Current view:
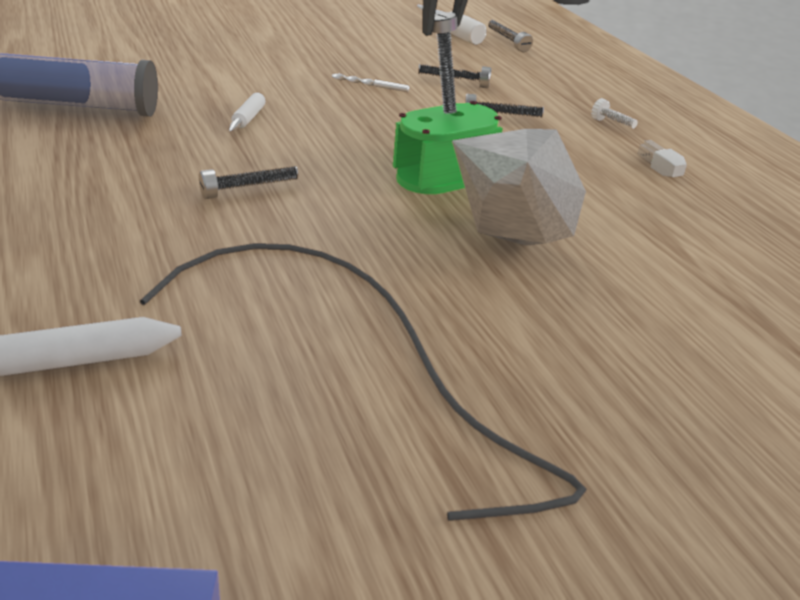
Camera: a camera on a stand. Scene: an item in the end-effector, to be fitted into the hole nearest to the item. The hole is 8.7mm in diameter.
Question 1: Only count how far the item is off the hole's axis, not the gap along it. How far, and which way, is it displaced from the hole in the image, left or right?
3.9 mm left

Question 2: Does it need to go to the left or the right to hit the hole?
right

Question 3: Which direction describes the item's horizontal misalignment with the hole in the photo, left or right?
Left

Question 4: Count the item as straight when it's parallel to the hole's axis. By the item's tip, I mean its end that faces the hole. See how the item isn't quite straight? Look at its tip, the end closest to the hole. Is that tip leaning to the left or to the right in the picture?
Right

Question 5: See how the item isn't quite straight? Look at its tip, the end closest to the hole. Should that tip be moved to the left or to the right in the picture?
Left

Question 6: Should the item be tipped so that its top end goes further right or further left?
right

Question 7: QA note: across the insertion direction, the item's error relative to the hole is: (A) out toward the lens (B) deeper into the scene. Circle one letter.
A
